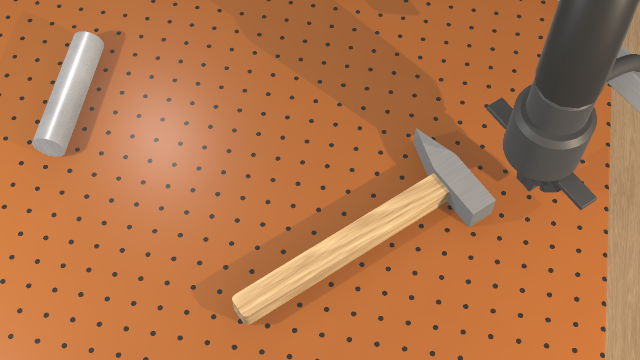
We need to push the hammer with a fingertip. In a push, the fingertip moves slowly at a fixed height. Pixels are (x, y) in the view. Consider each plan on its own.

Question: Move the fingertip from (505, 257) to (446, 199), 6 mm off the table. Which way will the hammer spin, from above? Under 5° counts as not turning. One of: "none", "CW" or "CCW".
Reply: none

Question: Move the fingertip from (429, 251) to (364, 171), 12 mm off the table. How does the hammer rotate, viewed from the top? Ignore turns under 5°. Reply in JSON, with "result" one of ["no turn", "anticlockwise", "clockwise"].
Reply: {"result": "clockwise"}

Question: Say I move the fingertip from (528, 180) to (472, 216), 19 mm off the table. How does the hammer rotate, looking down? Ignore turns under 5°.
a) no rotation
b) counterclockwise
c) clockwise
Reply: c
